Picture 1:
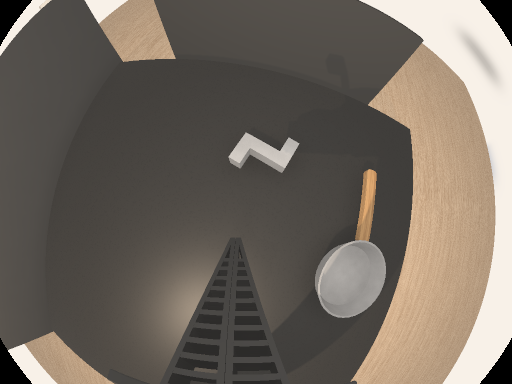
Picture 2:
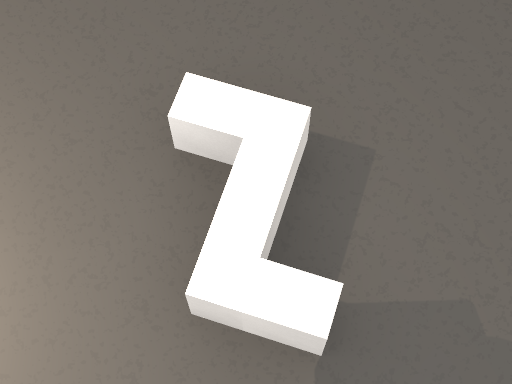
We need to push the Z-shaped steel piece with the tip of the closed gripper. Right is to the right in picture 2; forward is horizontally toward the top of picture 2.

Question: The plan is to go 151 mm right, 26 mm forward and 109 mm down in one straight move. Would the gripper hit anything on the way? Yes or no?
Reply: No
